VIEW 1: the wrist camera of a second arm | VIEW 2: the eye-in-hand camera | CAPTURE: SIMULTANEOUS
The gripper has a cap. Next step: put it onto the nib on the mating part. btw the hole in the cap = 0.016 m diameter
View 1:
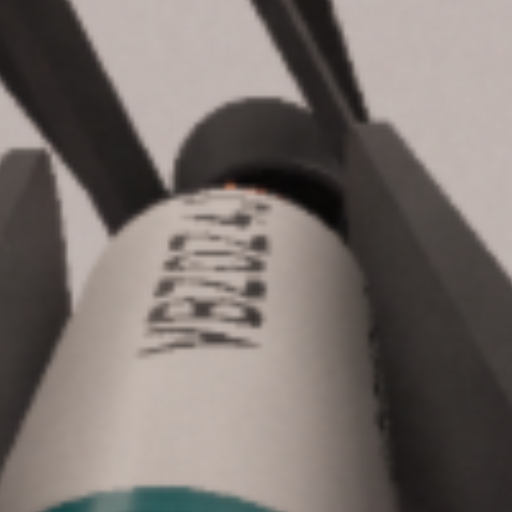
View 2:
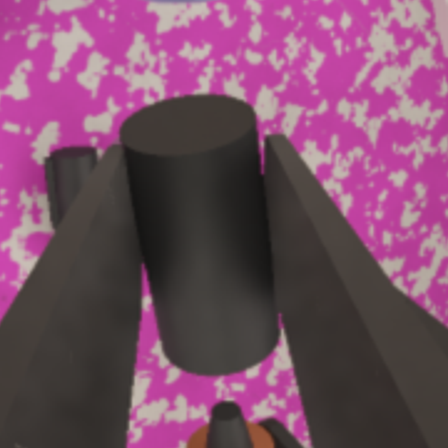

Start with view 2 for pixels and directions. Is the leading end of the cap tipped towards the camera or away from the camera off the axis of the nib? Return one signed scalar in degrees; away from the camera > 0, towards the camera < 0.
0
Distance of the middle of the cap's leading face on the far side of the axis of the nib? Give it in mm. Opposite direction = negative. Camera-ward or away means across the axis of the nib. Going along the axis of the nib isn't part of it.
+4.4
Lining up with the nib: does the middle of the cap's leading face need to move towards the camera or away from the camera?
Towards
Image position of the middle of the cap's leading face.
(220, 338)
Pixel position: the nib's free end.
(226, 410)
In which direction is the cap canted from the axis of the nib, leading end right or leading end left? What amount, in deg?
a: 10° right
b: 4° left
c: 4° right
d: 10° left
c
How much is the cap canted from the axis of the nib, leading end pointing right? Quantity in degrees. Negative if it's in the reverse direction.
+4
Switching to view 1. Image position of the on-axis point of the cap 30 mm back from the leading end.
(262, 195)
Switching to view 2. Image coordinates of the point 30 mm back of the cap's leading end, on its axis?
(193, 161)
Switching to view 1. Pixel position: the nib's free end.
(239, 253)
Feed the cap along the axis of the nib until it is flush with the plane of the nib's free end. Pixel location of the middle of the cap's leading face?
(269, 301)
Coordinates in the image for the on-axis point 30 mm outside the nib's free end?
(252, 171)
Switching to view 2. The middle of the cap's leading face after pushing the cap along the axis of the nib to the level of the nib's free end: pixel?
(225, 391)
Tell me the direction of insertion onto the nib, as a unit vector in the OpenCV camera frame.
[0.03, 0.90, 0.43]
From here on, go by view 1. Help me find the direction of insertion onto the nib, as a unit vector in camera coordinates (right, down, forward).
[-0.03, 0.17, -0.98]
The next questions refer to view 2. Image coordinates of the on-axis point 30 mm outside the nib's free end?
(212, 246)
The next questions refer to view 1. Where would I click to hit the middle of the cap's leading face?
(272, 264)
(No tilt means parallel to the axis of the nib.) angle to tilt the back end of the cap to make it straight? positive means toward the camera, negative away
+2°
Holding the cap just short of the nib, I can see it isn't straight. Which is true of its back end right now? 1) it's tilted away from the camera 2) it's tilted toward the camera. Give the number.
1
